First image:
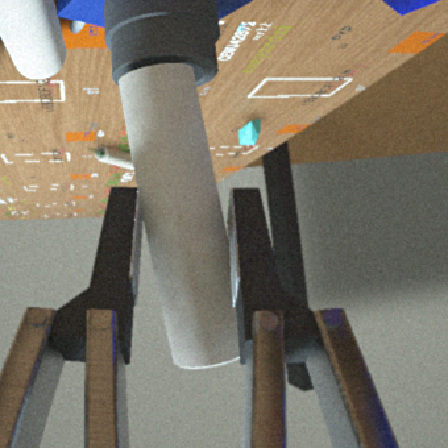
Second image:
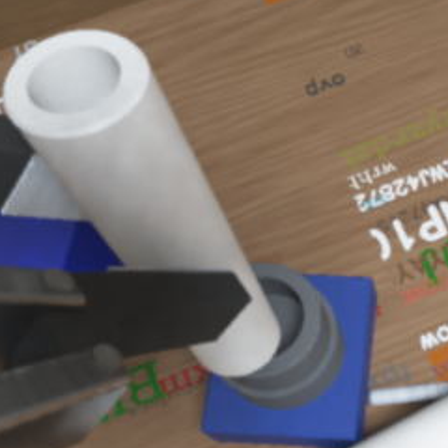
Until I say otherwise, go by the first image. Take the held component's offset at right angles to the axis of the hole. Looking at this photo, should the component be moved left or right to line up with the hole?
It should be moved right.
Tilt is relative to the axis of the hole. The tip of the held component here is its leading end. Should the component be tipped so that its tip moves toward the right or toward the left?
Its tip should move toward the right.
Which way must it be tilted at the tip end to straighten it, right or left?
right
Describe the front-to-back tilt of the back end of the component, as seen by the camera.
Leaning away from the camera
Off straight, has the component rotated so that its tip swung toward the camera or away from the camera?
Toward the camera
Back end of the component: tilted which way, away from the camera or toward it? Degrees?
Away from the camera, 4°
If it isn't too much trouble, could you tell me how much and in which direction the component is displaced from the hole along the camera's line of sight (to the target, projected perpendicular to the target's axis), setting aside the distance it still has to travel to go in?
8 mm toward the camera
